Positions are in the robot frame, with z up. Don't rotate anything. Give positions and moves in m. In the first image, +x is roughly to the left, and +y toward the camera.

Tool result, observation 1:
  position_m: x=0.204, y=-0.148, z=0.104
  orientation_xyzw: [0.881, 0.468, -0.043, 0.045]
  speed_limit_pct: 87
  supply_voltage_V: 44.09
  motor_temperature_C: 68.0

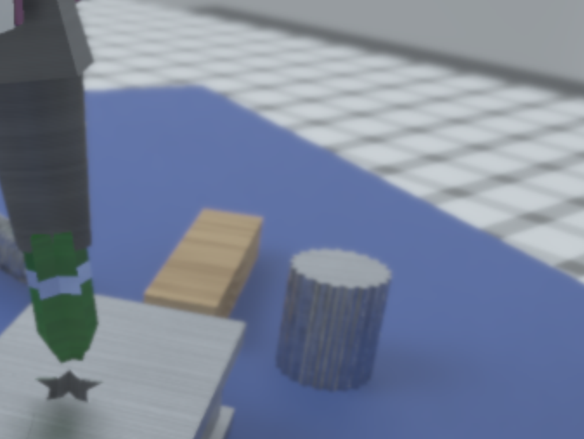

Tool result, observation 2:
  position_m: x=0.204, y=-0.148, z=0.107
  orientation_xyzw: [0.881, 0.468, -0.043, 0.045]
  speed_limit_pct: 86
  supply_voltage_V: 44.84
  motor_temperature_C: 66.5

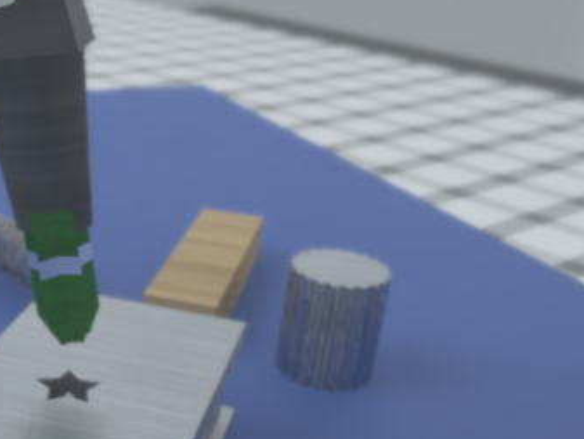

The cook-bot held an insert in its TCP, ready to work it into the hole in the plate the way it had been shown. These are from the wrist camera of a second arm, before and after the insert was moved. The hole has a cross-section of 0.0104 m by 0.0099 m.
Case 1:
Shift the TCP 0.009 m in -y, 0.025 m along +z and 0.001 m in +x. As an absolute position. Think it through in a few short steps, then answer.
Now at x=0.204, y=-0.148, z=0.107
Move by x=0.001, y=-0.009, z=0.025
x: 0.204 + 0.001 = 0.205
y: -0.148 - 0.009 = -0.157
z: 0.107 + 0.025 = 0.132
Answer: x=0.205, y=-0.157, z=0.132
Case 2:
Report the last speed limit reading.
86%
